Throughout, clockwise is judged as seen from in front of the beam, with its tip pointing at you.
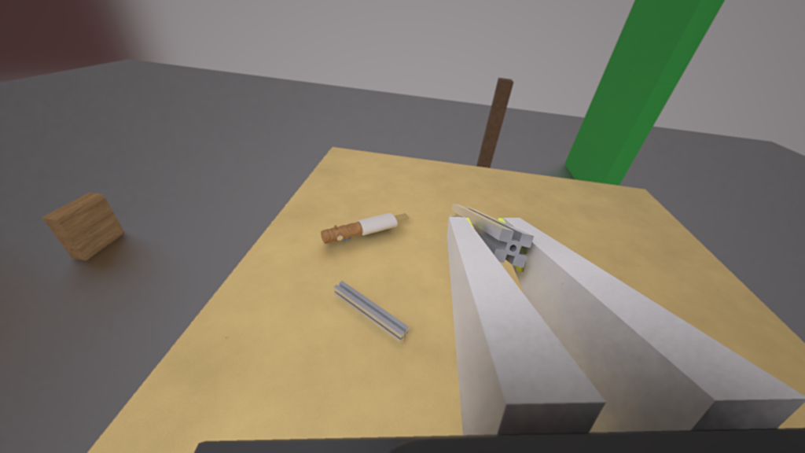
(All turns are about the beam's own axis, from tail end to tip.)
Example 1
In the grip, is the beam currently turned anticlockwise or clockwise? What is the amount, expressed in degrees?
13° anticlockwise
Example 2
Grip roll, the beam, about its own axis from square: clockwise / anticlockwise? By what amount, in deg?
13° anticlockwise
